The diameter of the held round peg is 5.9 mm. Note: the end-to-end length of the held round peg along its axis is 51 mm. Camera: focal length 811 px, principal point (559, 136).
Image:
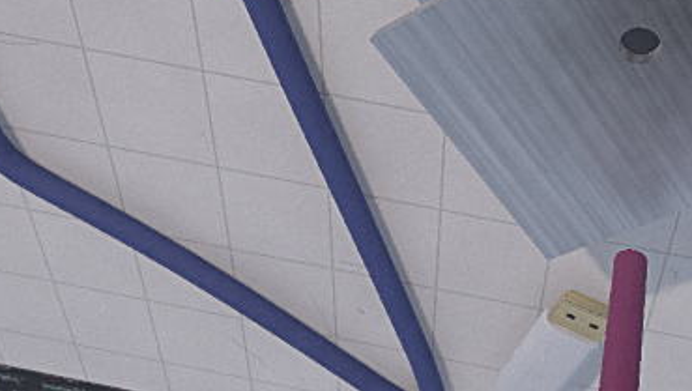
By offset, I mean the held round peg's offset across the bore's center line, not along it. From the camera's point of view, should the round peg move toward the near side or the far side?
Toward the near side.
